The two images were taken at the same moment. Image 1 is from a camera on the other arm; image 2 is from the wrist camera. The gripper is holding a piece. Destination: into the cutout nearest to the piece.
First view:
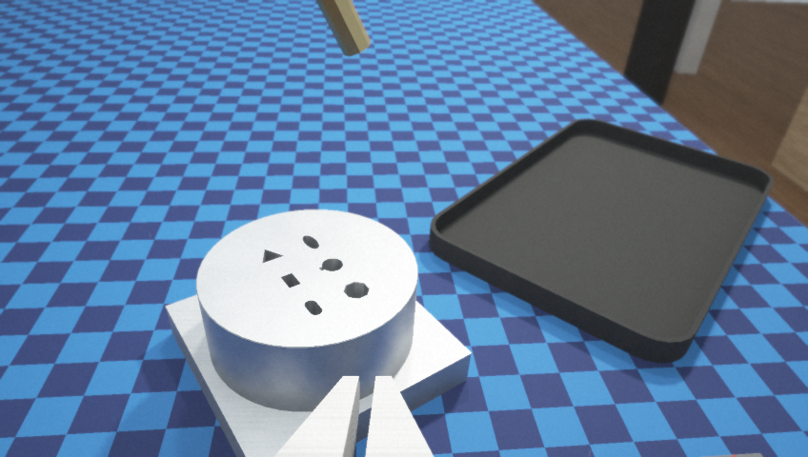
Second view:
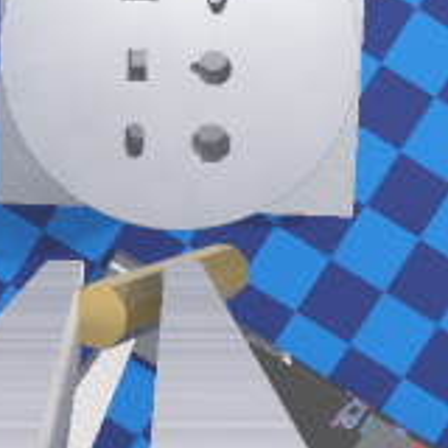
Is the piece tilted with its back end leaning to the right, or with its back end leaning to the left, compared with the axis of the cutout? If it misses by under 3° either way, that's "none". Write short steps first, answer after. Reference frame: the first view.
Tip at (357, 48)
10 mm back along its center line: (341, 16)
If it were straight, that would be at (357, 12)
The difference has a component of 15.8 px to the left
At about 3.63 px/mm, that's 15.8 / 3.63 = 4.4 mm
Its back end leans asin(4.4 / 10) = 26° that way, so its tip points to the right
=> Left

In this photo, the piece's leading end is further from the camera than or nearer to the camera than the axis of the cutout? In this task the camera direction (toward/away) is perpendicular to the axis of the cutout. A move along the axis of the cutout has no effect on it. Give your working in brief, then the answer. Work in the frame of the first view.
The first view: tip at (357, 48), cutout at (356, 289)
The second view: tip at (225, 270), cutout at (210, 143)
Let g be the gap along the axis, d the offset away from the first view's camera, and s the offset to the right in the first view
s ≈ 0.4 mm
In the first view it looks 69.0 mm out along the axis: 0.76 g + 0.65 d = 69.0
In the second view it looks 20.5 mm out along the axis: 0.24 g - 0.78 d + 0.58 s = 20.5
Solving: g = 89.5 mm, d = 1.5 mm
=> Further

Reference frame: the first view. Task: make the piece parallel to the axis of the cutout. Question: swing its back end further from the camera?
Yes
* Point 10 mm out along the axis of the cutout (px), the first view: (356, 268)
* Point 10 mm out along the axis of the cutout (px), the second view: (211, 154)
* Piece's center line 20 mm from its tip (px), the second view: (172, 289)
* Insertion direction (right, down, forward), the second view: [-0.01, -0.08, 1.00]
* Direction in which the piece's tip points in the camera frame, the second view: [0.40, 0.10, 0.91]
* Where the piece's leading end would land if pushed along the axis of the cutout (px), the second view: (215, 139)
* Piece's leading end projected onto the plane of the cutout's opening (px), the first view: (357, 287)
